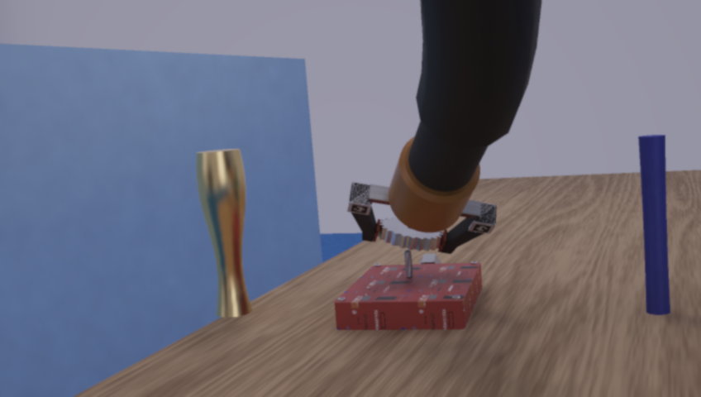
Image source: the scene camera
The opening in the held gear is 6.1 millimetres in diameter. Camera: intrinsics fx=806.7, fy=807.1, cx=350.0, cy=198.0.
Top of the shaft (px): (407, 250)
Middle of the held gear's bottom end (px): (408, 239)
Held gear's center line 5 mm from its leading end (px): (409, 233)
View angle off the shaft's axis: 79 degrees
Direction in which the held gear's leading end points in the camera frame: [-0.16, 0.95, 0.26]
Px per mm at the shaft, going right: 1.2
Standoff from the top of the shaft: 8.1 mm
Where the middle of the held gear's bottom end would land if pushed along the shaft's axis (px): (409, 249)
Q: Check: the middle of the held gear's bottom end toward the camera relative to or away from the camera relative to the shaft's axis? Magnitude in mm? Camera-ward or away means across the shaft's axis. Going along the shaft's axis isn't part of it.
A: Unclear from this view: somewhere between 3.0 mm toward and 16.0 mm away. I'd look again from closer, or from another side.
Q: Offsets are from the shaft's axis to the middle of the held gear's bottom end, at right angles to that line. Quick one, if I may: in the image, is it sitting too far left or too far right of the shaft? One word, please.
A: right
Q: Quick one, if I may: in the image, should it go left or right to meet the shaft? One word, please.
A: left
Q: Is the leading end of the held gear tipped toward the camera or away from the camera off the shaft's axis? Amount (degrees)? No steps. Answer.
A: Away, 8 degrees
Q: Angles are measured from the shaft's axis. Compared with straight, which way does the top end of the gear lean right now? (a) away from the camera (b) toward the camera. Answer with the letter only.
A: b
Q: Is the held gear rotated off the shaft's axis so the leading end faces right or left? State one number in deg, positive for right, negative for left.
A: -14
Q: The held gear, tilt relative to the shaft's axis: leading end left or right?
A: Left
